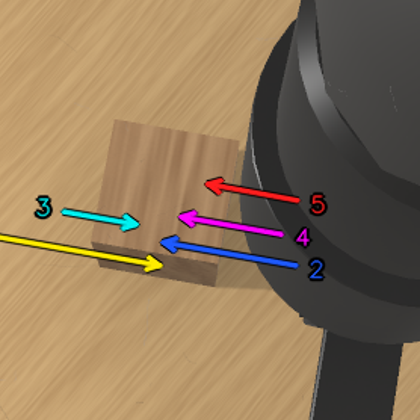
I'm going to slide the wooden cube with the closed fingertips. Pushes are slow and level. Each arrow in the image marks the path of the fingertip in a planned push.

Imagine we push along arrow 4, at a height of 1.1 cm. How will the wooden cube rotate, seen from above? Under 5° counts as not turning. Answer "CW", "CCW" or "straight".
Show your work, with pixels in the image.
The push goes from [281, 234] to [181, 216].
In the image, it goes mostly left.
The center of mass is at [166, 206]. Projected to the push's height, it's at [167, 214].
The push's line passes through the center of mass.
Pushing left, through the center of mass, slides it with almost no turn.
Answer: straight
